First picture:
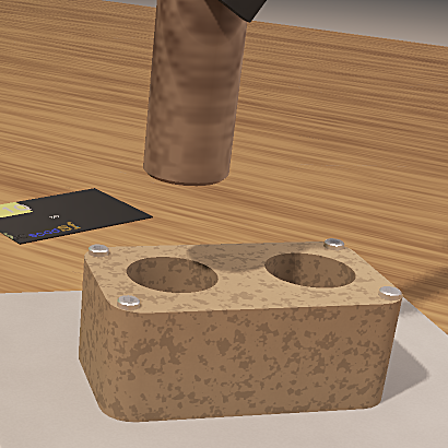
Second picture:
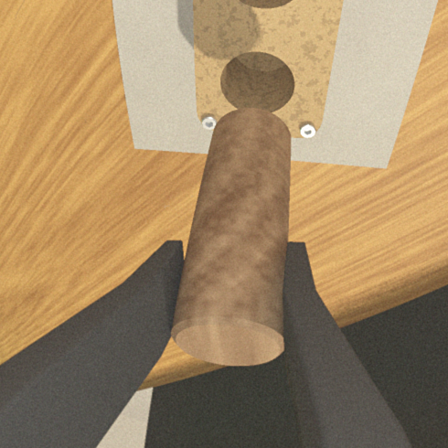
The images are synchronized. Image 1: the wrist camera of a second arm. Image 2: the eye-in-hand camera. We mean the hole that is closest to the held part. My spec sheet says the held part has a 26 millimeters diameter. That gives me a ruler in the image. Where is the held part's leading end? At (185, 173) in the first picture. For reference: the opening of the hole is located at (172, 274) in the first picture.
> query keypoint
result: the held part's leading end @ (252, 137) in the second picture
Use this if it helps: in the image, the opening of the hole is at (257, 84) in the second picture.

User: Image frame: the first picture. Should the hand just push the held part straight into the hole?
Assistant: Yes. It's lined up and straight, so push it straight in.
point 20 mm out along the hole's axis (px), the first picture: (178, 214)
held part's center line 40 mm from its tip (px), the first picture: (199, 39)
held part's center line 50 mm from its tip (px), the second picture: (236, 265)
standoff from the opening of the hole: 33.6 mm
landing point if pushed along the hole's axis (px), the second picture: (260, 83)
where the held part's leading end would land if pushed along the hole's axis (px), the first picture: (175, 275)
